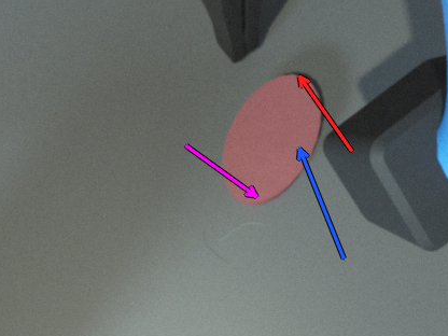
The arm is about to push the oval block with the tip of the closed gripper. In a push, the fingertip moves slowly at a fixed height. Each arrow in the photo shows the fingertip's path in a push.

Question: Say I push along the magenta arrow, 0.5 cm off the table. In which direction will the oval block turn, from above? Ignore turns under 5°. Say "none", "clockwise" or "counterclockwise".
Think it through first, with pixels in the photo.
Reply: The push goes from (186, 146) to (255, 195).
In the photo, it goes mostly right.
The center of mass is at (271, 141).
The push's line passes below the center of mass.
Pushing right, below the center of mass, turns it counterclockwise.
Answer: counterclockwise
